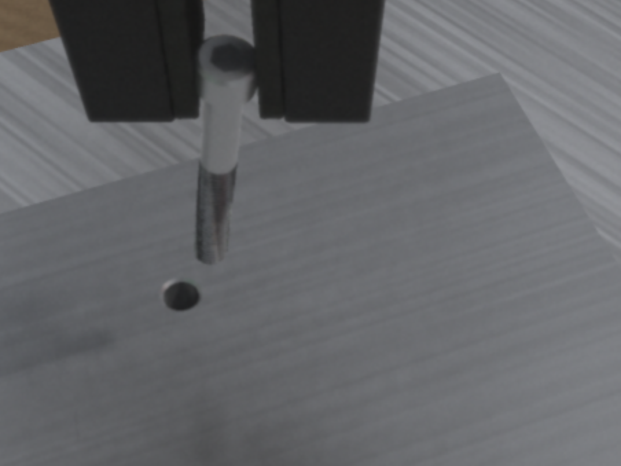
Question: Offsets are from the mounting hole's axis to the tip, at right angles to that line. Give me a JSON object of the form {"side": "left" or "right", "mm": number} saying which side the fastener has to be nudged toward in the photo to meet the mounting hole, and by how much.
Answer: {"side": "left", "mm": 3.3}
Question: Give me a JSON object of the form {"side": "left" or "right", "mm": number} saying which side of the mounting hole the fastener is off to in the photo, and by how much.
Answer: {"side": "right", "mm": 3.3}
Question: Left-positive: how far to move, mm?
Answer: 3.3 mm
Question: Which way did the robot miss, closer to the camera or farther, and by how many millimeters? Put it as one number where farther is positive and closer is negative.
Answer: -6.1 mm
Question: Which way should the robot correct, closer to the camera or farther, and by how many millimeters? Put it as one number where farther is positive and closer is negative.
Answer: +6.1 mm
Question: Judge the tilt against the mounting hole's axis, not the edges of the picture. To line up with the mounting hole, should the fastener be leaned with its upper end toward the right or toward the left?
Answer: Its upper end should be leaned toward the left.
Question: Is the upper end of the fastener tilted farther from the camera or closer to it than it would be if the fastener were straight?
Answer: closer
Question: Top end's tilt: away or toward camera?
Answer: toward
